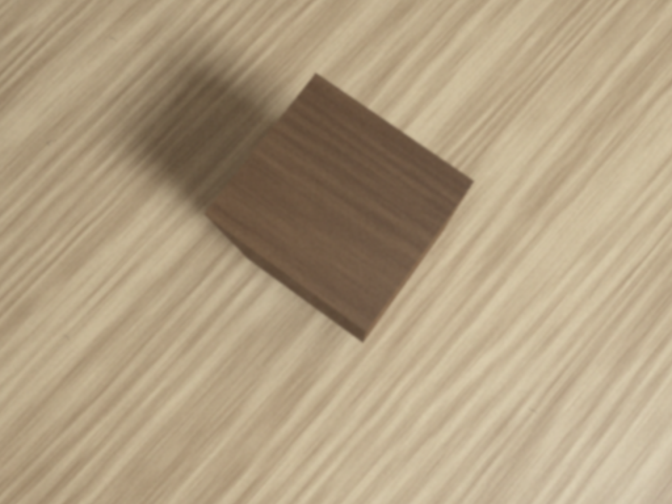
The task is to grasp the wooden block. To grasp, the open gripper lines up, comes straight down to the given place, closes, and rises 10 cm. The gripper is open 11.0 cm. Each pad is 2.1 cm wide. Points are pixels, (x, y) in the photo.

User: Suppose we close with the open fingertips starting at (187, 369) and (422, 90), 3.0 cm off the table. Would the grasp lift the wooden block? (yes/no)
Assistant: yes
